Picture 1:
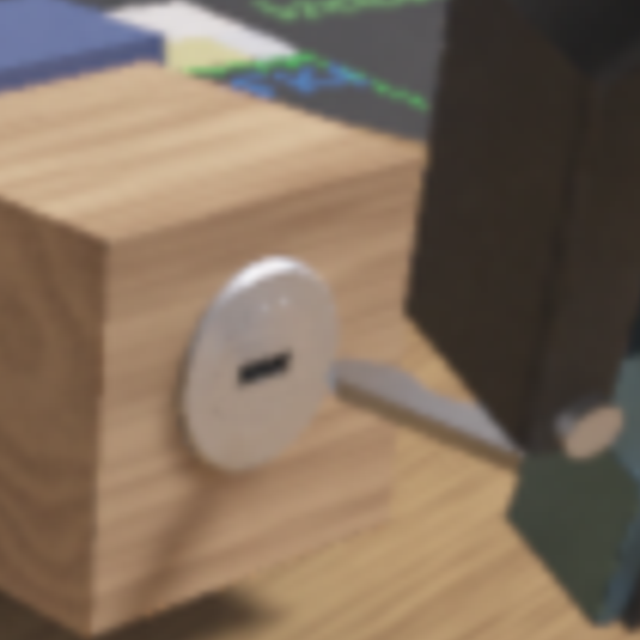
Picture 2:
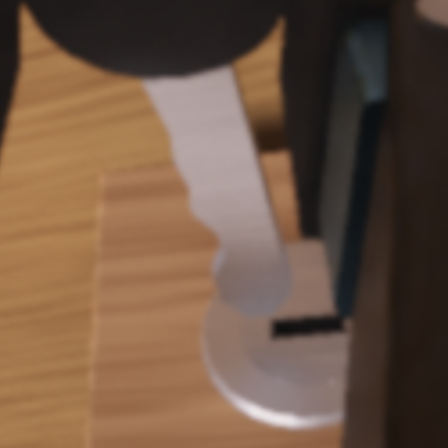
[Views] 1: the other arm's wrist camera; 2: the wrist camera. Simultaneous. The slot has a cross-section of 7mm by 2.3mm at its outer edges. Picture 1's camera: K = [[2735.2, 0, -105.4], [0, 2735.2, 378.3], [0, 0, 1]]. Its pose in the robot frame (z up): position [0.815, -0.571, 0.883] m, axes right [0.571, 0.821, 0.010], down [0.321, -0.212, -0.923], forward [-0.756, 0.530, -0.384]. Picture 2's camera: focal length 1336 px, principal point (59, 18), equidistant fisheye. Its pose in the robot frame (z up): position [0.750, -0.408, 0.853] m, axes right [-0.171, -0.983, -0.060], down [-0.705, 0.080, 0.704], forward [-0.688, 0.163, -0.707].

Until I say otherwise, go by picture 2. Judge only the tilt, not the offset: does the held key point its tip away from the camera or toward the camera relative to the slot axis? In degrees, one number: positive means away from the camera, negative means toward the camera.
-2

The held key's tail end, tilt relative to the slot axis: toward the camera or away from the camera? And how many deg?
Away, 2°

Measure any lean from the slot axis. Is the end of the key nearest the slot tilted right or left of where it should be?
right

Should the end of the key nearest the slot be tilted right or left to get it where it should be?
left

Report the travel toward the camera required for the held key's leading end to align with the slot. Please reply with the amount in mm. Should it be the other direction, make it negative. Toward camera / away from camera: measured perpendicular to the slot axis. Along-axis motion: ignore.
-0.2

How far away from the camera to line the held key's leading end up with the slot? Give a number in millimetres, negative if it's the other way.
0.2
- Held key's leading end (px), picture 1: (334, 369)
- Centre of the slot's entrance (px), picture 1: (263, 368)
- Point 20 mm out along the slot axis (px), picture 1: (426, 439)
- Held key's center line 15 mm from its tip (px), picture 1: (465, 423)
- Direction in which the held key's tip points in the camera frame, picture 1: [-0.66, -0.32, 0.68]
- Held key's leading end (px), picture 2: (259, 306)
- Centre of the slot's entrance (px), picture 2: (308, 326)
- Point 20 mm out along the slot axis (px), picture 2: (289, 197)
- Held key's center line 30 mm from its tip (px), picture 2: (189, 80)
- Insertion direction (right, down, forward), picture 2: [0.22, 0.70, 0.68]
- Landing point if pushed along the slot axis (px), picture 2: (265, 335)
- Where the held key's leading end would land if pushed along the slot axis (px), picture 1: (295, 353)

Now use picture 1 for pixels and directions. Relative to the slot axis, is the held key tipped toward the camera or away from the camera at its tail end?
Away

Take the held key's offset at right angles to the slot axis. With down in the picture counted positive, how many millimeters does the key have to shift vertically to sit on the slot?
2.5 mm

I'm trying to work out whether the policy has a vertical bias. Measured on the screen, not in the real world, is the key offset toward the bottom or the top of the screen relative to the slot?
Top
